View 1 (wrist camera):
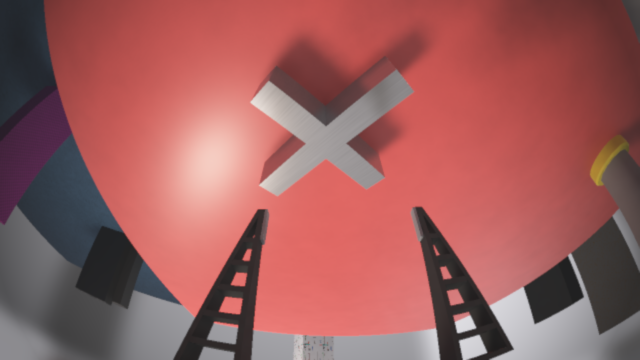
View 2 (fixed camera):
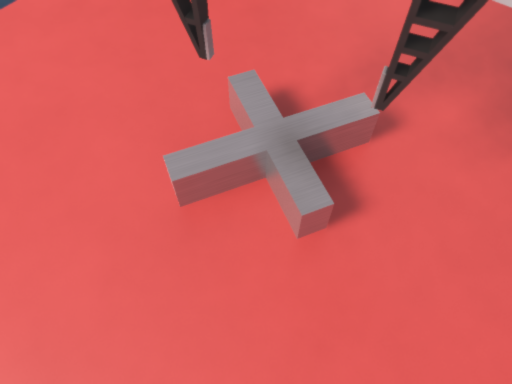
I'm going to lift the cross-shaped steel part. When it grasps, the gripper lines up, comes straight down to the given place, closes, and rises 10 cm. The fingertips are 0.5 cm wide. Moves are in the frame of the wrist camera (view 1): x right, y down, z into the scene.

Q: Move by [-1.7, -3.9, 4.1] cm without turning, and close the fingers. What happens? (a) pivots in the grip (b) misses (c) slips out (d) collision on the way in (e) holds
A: e
